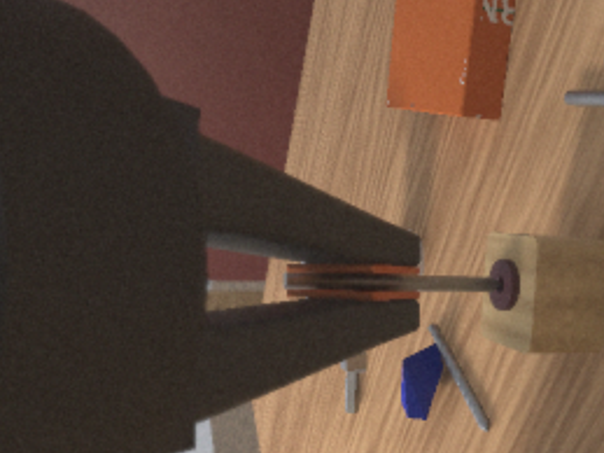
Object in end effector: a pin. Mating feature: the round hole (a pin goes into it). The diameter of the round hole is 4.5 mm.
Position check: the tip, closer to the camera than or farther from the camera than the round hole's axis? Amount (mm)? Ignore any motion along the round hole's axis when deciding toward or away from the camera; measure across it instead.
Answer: 0.1 mm closer
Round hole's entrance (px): [499, 284]
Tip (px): [499, 284]
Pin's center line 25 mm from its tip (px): [413, 283]
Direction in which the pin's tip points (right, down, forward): [0.93, 0.01, 0.36]
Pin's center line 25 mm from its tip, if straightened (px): [413, 283]
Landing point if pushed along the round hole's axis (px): [499, 284]
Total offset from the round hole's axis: 0.1 mm
